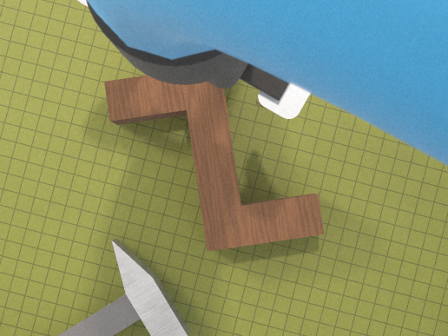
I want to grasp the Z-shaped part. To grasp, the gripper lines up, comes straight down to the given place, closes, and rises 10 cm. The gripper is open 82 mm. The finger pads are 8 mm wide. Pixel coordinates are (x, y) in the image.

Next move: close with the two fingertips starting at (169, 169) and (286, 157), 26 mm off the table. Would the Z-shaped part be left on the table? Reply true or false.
false
